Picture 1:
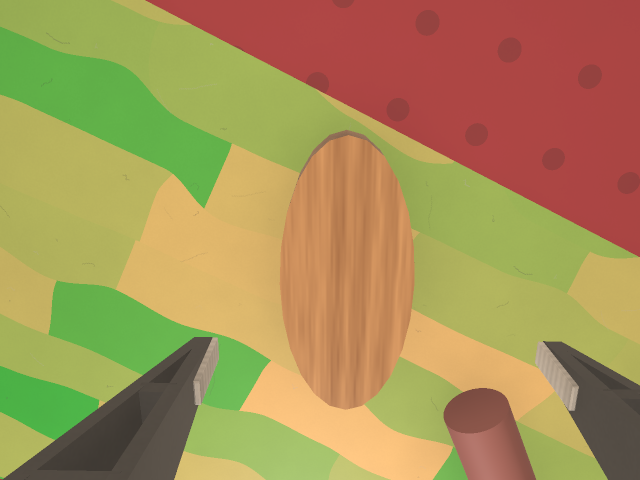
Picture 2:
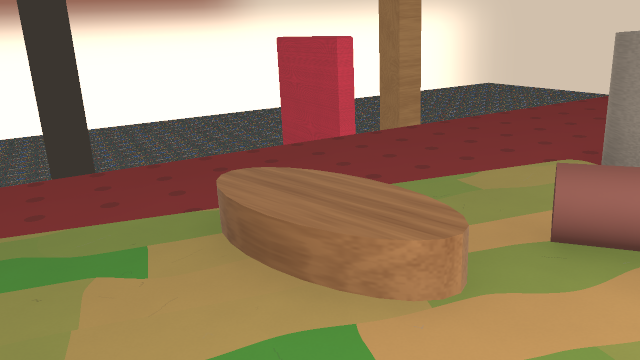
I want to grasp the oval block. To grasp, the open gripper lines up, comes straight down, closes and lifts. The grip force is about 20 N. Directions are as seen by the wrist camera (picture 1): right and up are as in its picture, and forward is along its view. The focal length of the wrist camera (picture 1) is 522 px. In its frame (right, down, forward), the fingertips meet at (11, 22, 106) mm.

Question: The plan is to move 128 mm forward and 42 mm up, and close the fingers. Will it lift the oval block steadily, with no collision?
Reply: Yes

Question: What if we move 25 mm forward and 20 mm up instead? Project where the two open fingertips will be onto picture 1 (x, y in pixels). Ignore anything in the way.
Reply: (238, 246) and (493, 248)

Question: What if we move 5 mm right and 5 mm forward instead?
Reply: (247, 343) and (551, 346)

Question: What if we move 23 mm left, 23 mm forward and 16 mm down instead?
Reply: (143, 394) and (402, 398)

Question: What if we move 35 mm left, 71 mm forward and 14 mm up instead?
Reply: (156, 262) and (344, 264)

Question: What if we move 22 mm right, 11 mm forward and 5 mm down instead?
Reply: (328, 360) and (616, 364)
